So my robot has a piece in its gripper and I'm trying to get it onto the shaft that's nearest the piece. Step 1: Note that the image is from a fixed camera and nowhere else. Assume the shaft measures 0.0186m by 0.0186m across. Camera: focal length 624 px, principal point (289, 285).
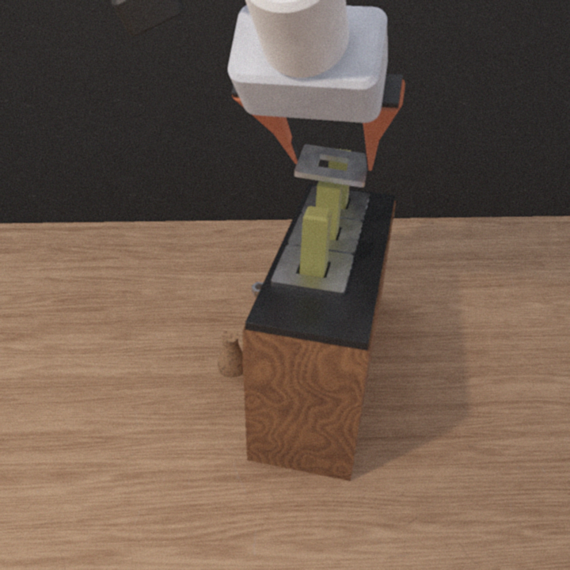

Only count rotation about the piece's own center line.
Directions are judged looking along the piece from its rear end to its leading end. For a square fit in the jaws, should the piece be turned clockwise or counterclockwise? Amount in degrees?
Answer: Clockwise, 3°
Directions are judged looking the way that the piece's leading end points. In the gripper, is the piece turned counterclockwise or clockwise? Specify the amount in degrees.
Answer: Counterclockwise, 3°
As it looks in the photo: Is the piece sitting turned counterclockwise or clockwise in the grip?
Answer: Counterclockwise
